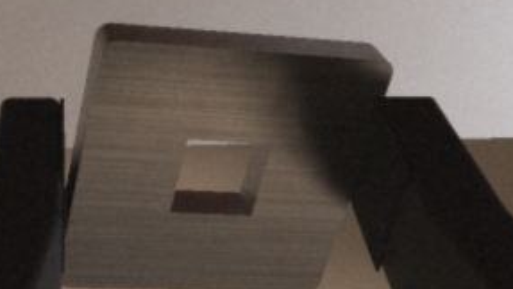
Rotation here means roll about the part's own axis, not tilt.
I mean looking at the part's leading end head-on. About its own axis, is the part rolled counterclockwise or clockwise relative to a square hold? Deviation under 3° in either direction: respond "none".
counterclockwise

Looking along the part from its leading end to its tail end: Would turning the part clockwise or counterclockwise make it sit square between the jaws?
clockwise

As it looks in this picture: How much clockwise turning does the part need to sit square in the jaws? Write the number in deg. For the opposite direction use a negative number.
-9
